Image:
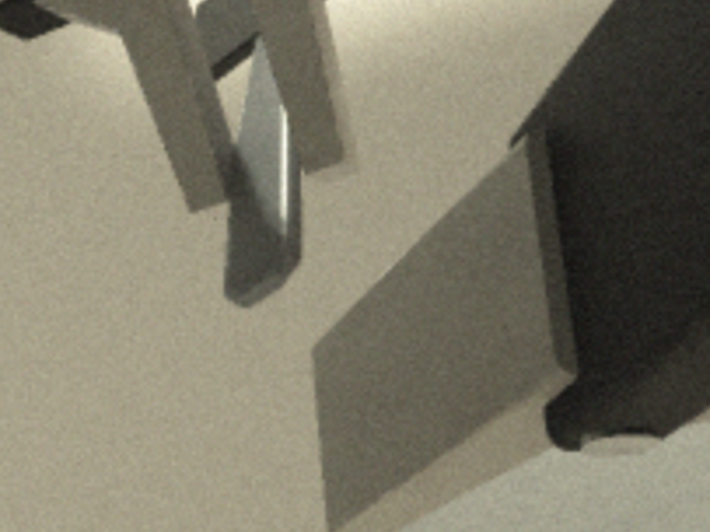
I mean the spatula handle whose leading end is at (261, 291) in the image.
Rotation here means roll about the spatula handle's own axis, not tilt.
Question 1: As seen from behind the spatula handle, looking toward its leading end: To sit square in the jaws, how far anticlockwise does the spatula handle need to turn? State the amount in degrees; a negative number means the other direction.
18
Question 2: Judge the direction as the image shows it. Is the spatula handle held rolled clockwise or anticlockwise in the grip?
Anticlockwise
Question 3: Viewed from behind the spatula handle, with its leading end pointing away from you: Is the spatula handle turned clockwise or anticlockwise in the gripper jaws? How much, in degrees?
Clockwise, 18°
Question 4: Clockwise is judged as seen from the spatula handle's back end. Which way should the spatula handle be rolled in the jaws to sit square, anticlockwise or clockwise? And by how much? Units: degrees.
Anticlockwise, 18°
